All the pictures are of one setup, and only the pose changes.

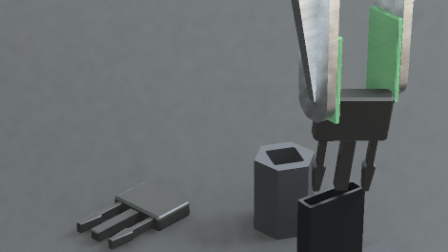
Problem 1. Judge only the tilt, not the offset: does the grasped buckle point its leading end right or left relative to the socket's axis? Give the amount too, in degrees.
left, 6 deg
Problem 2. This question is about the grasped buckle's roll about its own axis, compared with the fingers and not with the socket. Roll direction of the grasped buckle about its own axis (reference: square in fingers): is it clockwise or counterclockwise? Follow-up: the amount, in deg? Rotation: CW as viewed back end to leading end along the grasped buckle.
clockwise, 29 deg
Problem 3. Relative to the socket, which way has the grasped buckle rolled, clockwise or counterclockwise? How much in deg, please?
clockwise, 28 deg
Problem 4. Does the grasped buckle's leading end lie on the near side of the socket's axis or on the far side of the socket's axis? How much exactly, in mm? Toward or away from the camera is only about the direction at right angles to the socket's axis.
far side, 3 mm
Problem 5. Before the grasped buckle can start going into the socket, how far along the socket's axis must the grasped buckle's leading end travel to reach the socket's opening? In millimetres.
1 mm

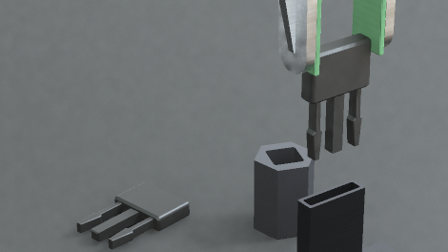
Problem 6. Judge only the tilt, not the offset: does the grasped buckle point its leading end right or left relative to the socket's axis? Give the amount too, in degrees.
0 deg
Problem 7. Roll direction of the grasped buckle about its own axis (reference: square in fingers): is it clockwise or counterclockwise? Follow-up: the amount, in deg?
0 deg
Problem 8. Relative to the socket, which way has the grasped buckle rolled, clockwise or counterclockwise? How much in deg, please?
0 deg
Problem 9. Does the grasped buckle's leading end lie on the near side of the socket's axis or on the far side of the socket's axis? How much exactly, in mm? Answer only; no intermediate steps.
0 mm
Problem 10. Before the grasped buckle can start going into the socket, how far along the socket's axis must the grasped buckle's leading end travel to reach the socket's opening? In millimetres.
18 mm

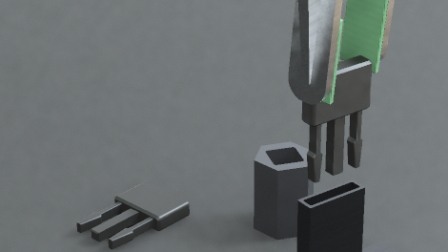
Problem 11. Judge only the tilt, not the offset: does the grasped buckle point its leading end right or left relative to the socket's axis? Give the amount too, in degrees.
0 deg
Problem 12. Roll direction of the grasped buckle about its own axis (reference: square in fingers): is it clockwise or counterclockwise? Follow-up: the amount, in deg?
clockwise, 17 deg
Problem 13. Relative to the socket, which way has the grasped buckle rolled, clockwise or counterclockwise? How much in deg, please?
0 deg
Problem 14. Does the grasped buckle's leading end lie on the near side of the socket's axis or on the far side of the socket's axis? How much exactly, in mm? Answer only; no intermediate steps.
near side, 6 mm
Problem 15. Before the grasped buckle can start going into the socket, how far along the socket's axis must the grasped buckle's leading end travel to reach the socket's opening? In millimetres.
12 mm

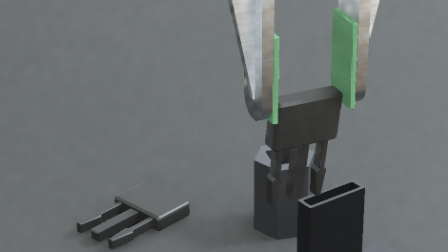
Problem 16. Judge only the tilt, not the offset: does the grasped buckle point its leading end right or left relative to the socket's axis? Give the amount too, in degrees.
left, 5 deg
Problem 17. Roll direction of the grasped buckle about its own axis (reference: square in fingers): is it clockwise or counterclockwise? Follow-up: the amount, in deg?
counterclockwise, 7 deg
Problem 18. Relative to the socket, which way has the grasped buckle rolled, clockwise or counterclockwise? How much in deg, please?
clockwise, 6 deg
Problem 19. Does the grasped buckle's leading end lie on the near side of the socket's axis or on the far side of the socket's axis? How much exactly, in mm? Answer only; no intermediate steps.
near side, 13 mm
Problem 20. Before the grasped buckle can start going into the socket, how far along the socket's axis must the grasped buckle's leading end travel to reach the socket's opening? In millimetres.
5 mm

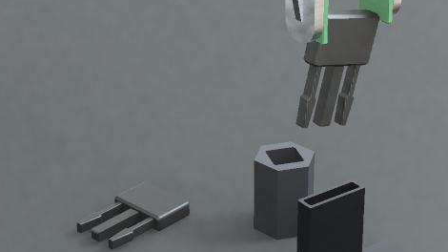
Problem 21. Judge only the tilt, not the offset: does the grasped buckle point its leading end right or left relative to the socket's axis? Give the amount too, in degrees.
left, 11 deg
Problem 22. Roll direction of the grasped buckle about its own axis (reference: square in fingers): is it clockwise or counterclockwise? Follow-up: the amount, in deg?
0 deg
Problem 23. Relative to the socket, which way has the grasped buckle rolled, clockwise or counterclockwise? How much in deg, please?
counterclockwise, 2 deg
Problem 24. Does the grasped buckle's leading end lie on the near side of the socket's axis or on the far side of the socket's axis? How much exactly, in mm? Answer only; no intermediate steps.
near side, 4 mm
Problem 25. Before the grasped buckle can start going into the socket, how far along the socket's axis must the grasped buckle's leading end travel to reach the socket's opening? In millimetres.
31 mm

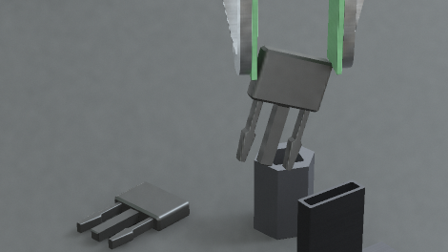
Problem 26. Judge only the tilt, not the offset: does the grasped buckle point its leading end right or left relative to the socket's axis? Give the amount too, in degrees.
left, 16 deg
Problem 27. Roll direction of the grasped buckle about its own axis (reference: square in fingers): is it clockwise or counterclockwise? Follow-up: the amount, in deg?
counterclockwise, 9 deg
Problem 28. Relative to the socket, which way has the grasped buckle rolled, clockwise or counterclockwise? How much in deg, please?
clockwise, 19 deg
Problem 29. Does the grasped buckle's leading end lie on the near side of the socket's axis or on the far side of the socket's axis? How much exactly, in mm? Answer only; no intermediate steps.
near side, 6 mm
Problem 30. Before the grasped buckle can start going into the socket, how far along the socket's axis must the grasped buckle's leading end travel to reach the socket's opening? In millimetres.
15 mm

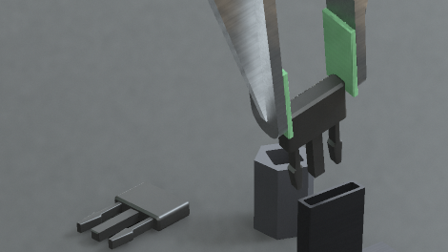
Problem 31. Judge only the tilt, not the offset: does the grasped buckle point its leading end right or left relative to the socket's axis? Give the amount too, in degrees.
right, 4 deg
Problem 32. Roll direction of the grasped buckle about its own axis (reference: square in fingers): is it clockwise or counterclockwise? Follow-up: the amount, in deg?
0 deg
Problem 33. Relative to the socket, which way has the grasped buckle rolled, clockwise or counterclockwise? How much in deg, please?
0 deg
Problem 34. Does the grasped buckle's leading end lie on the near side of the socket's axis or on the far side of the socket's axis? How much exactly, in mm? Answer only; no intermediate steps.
far side, 6 mm
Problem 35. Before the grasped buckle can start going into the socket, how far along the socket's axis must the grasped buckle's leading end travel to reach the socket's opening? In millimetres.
6 mm

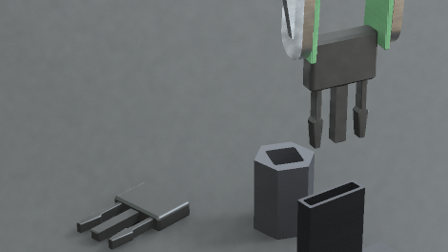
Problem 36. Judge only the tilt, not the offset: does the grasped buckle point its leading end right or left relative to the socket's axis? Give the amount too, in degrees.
0 deg
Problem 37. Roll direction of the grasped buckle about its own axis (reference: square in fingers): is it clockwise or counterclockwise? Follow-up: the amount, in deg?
counterclockwise, 1 deg
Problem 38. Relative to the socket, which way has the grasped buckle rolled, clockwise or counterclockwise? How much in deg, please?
clockwise, 10 deg
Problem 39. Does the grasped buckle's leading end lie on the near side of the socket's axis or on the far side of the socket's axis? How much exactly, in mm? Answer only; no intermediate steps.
far side, 2 mm
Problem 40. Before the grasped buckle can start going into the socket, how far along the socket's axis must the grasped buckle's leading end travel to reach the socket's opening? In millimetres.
21 mm
